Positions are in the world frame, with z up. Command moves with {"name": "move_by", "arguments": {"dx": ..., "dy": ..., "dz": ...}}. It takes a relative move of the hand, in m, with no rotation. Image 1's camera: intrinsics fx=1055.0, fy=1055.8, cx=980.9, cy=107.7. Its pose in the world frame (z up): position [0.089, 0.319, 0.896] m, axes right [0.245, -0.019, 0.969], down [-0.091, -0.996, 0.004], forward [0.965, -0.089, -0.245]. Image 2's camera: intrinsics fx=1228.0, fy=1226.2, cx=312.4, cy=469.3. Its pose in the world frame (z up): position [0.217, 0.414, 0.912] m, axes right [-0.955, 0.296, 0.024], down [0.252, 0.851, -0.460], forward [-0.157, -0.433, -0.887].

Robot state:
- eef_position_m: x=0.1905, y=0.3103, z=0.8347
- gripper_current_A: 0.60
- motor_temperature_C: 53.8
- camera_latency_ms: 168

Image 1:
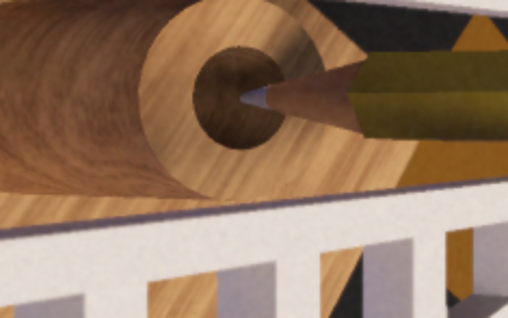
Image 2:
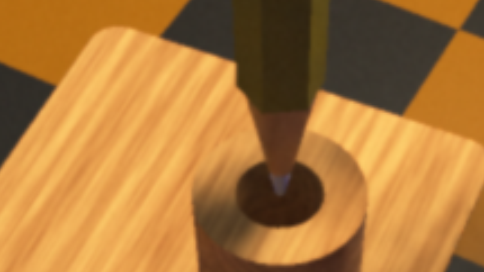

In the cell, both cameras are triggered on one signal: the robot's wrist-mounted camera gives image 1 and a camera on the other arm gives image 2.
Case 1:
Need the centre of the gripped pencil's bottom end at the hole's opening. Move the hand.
{"name": "move_by", "arguments": {"dx": 0.0000, "dy": 0.0000, "dz": -0.0002}}
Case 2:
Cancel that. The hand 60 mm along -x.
{"name": "move_by", "arguments": {"dx": -0.0600, "dy": 0.0000, "dz": 0.0000}}
